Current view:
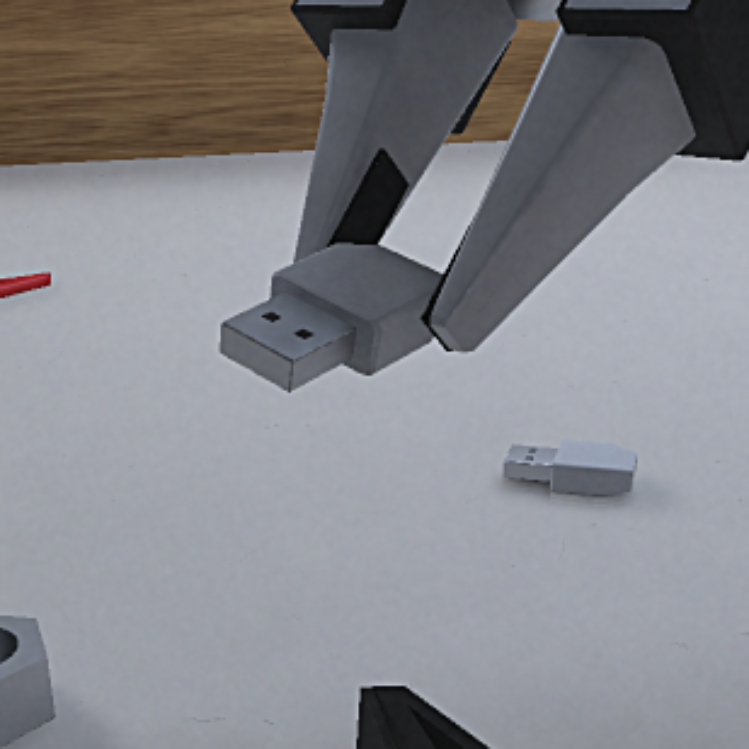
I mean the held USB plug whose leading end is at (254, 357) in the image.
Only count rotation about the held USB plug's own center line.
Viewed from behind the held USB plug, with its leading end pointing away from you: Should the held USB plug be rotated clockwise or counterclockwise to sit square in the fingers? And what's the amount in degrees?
clockwise, 13 deg

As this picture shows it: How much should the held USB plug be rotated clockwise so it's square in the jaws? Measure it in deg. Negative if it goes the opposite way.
-13

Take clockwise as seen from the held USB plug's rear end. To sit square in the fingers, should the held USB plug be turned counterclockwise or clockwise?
clockwise

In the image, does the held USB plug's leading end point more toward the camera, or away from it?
toward
